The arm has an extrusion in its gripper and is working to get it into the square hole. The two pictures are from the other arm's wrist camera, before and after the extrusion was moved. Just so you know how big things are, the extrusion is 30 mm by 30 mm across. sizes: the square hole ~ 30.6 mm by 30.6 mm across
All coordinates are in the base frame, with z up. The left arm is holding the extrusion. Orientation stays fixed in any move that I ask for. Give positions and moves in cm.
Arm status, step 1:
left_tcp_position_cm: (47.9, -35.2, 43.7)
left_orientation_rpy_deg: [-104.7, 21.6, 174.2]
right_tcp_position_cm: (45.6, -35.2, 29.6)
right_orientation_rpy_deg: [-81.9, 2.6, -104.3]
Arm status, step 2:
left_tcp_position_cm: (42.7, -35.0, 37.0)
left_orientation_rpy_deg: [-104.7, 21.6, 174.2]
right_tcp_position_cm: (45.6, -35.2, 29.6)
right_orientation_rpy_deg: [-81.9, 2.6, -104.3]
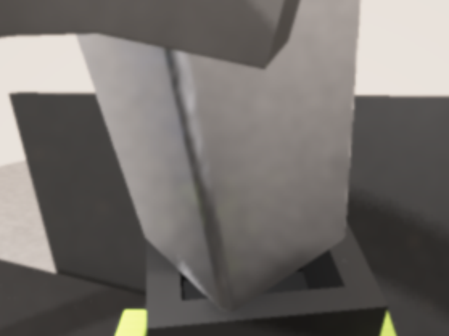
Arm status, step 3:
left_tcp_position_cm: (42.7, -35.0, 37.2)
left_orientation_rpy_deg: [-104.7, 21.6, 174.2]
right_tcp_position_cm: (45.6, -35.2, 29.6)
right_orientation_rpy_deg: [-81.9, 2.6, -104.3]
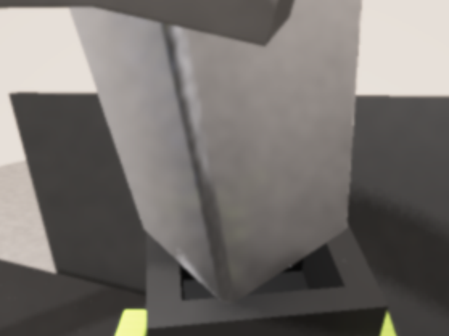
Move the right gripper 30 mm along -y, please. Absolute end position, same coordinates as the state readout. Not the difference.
(45.6, -38.2, 29.6)
